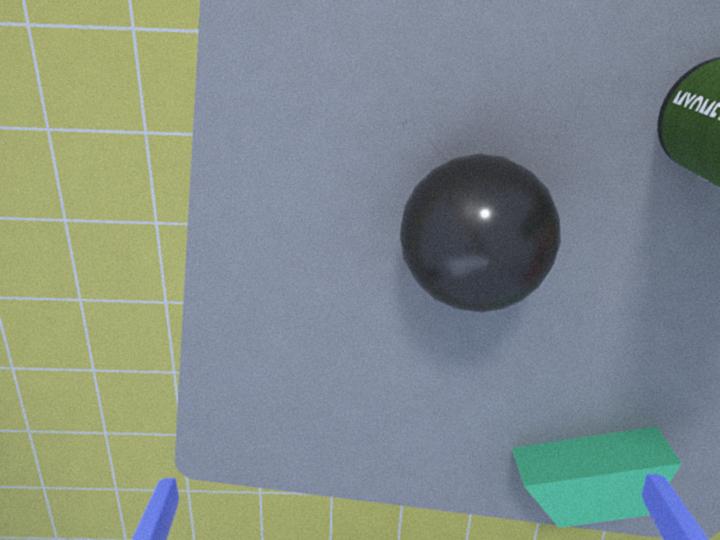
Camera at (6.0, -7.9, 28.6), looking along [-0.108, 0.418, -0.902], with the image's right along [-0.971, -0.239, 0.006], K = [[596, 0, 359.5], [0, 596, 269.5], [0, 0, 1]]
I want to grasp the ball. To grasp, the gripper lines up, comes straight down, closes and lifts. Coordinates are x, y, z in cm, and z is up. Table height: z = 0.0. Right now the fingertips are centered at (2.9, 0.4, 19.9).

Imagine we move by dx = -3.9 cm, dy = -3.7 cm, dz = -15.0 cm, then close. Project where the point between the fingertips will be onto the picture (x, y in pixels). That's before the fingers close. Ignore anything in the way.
(498, 155)

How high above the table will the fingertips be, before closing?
4.9 cm

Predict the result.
The fingers miss it, and close on air.
